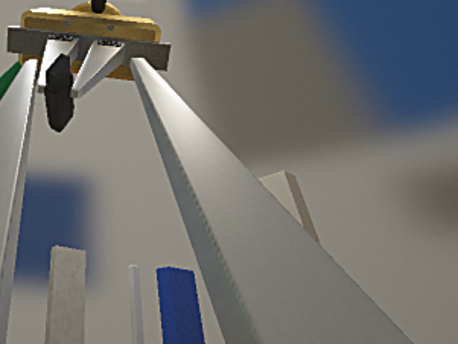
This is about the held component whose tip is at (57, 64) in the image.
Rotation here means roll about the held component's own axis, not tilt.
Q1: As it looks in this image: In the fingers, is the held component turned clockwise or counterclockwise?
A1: Clockwise
